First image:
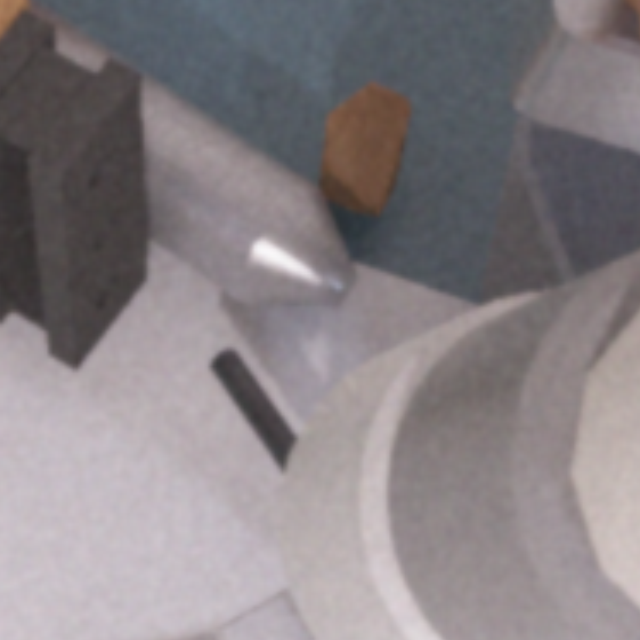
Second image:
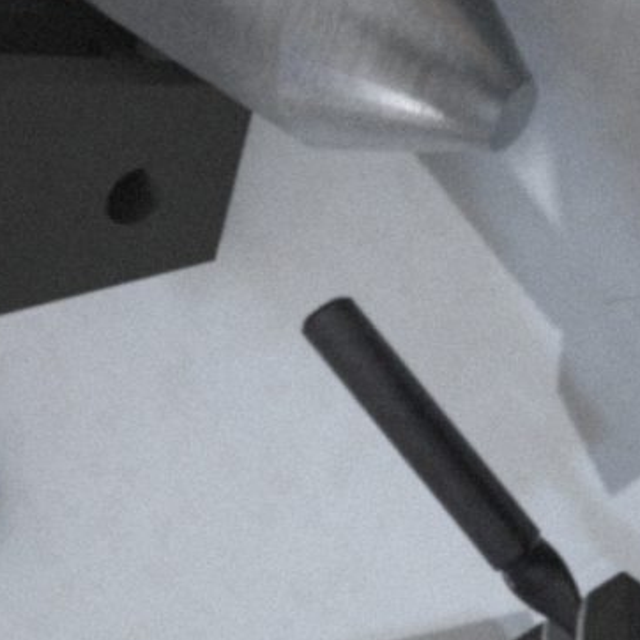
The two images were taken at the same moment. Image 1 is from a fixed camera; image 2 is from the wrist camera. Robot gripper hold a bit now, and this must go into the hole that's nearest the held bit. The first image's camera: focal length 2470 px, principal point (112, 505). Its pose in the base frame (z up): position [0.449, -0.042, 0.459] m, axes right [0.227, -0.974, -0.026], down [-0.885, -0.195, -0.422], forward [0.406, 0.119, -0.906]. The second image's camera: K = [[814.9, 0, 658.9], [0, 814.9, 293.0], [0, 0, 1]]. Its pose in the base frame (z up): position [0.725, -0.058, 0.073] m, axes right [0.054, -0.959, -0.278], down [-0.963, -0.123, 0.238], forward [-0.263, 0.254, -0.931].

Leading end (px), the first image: (221, 357)
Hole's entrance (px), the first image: (107, 292)
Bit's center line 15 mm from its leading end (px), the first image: (258, 410)
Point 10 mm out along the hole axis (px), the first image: (145, 314)
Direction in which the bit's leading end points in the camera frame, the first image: [-0.51, -0.77, 0.37]
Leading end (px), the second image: (323, 310)
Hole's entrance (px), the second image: (136, 196)
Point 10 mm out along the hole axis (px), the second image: (199, 233)
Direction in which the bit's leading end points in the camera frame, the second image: [-0.63, -0.78, -0.01]
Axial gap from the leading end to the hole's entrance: 29.5 mm
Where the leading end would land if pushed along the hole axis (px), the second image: (128, 198)
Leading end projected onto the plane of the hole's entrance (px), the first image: (107, 289)

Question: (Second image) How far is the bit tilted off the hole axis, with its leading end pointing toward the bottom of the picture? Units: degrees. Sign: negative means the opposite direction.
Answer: -20.6

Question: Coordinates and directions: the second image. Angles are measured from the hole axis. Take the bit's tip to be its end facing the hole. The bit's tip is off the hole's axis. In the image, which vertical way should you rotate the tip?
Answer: Down

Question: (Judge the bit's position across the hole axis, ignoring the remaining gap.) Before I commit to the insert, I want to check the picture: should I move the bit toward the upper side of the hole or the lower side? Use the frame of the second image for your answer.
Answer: Move it toward the upper side in the picture.

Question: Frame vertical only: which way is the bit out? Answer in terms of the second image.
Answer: Toward the bottom

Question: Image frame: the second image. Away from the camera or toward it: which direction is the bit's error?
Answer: Toward the camera.

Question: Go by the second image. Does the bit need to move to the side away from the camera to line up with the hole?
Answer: Yes

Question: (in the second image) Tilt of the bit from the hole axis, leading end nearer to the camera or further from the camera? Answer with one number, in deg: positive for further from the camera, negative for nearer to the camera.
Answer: -13.9

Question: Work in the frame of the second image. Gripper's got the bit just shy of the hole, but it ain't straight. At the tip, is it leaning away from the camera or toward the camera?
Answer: Toward
